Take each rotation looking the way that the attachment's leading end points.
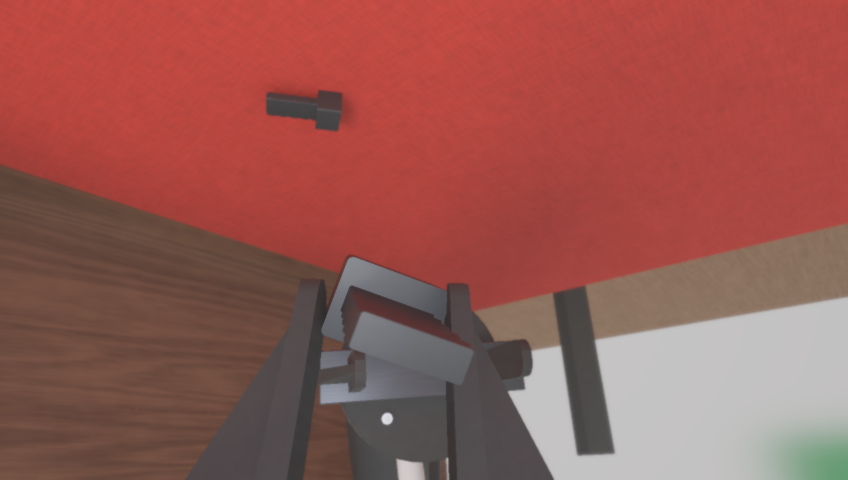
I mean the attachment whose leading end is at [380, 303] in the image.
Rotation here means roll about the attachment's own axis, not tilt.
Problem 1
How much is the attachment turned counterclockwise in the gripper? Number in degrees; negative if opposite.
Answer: -18.8
